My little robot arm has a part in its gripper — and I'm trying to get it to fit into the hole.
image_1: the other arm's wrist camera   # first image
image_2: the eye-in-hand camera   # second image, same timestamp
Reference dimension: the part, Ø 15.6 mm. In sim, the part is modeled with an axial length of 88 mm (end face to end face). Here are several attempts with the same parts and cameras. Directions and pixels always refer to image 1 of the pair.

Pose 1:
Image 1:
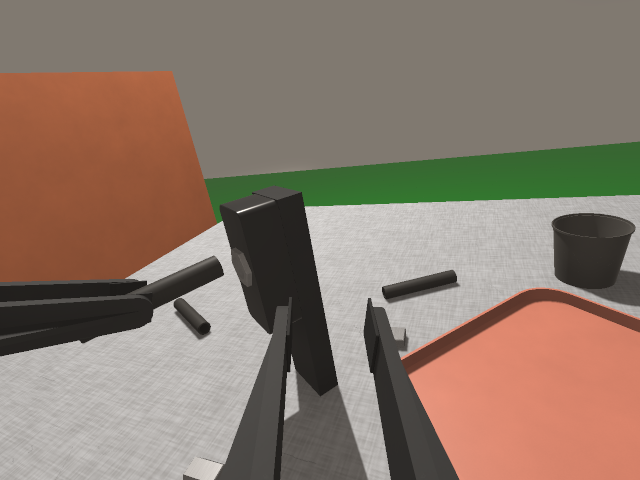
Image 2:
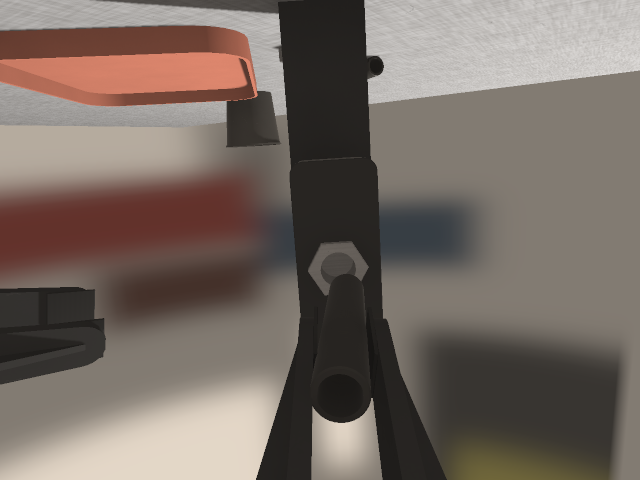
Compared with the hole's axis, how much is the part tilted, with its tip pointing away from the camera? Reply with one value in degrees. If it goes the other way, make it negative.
4
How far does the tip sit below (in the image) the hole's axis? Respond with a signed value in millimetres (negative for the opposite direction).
-7.0
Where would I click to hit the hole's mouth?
(238, 268)
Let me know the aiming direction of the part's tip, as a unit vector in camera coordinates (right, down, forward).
[0.77, -0.39, 0.51]

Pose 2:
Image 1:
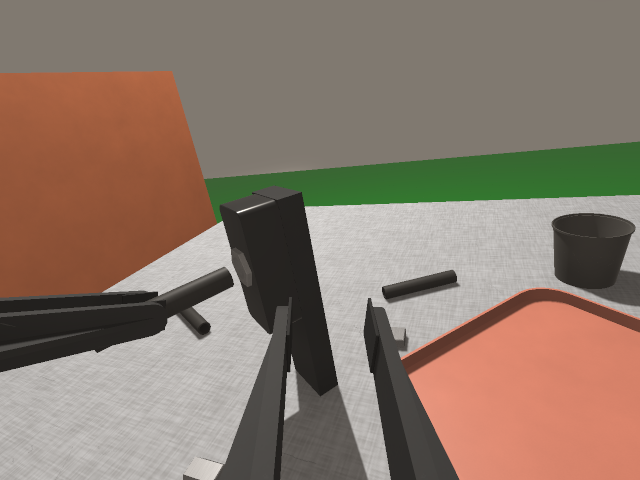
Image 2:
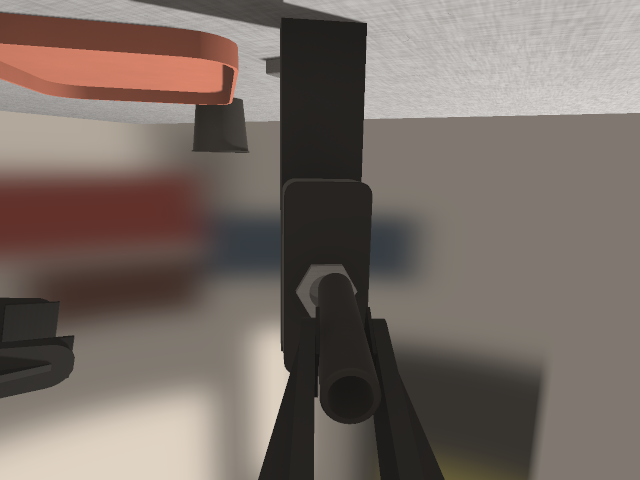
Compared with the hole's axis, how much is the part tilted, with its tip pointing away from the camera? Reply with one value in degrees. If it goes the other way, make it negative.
6
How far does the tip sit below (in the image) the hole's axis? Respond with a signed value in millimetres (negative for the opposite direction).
2.7
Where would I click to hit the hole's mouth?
(238, 268)
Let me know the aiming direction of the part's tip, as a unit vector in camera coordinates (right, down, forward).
[0.76, -0.36, 0.54]

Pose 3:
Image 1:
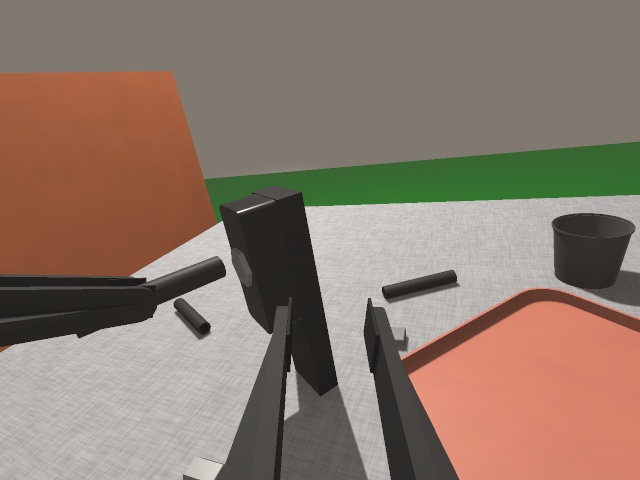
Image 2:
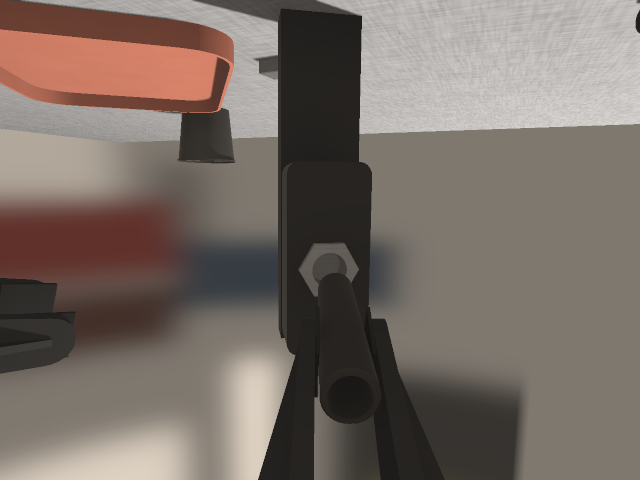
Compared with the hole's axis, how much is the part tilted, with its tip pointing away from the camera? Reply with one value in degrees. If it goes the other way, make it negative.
10
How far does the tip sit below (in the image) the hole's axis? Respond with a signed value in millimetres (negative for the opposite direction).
-5.9
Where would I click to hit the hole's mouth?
(238, 268)
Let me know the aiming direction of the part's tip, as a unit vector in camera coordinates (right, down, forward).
[0.73, -0.31, 0.61]

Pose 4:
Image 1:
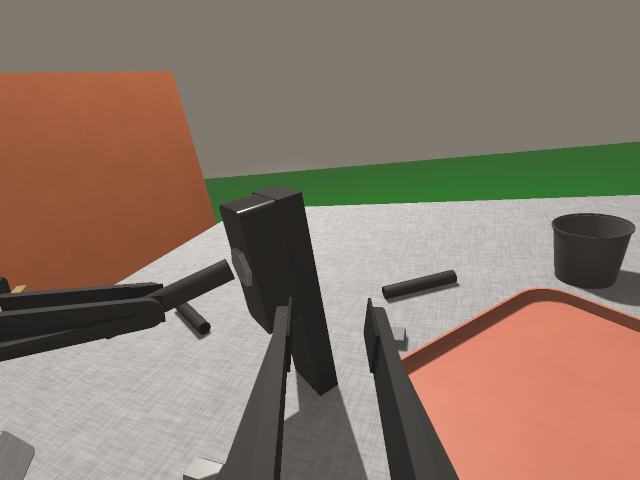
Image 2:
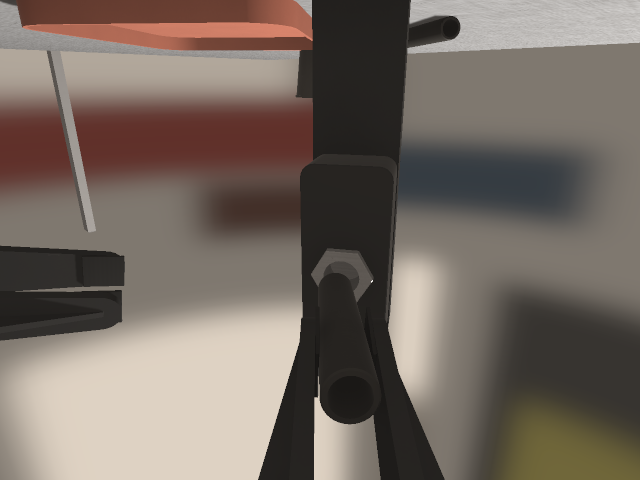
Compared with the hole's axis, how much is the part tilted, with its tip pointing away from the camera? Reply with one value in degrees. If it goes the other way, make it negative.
-16
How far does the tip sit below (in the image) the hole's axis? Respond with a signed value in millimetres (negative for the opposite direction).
-1.9
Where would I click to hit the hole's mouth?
(238, 268)
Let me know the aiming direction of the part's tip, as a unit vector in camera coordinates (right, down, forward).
[0.88, -0.43, 0.19]

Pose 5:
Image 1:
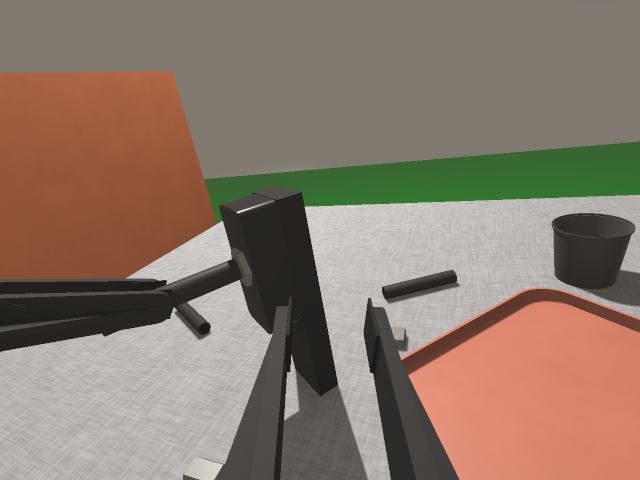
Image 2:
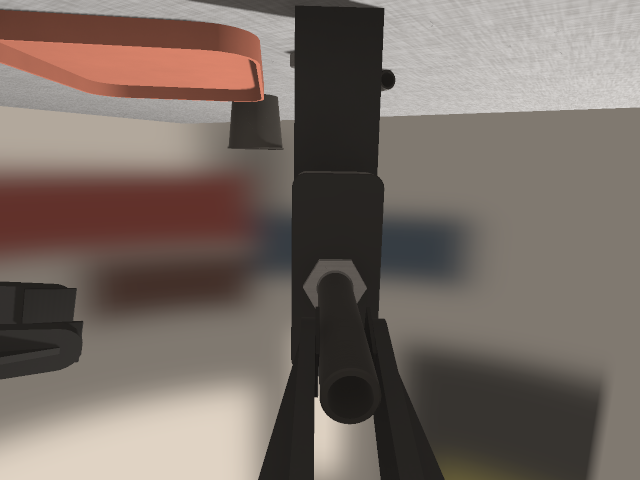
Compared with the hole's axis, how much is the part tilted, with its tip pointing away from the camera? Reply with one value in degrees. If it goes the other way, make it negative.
0
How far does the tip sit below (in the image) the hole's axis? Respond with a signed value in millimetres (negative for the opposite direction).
0.0
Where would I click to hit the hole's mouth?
(238, 268)
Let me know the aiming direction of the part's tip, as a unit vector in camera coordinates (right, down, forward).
[0.82, -0.34, 0.45]

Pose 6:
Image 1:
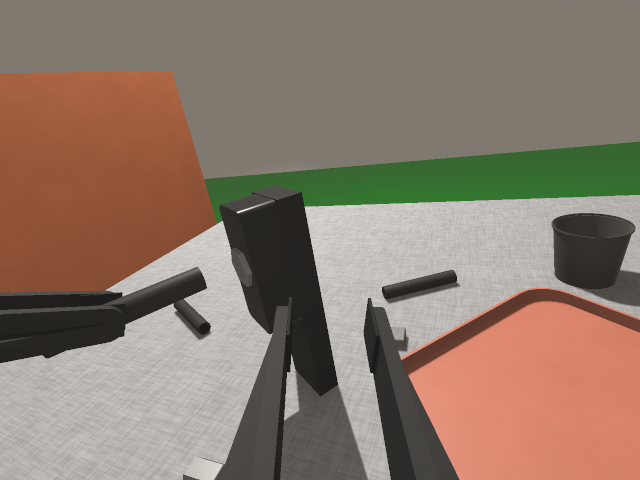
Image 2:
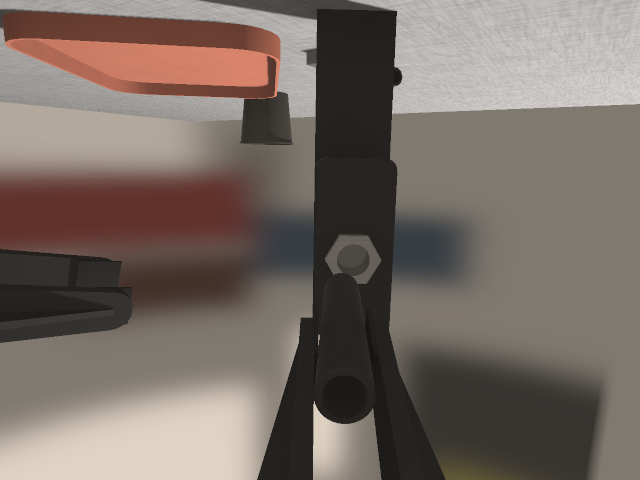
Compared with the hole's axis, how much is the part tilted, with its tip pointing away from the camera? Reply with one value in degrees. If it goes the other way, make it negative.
3
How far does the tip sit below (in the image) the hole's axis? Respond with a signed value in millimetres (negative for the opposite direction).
-3.4
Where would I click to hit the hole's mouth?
(238, 268)
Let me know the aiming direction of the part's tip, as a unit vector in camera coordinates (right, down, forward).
[0.80, -0.35, 0.49]
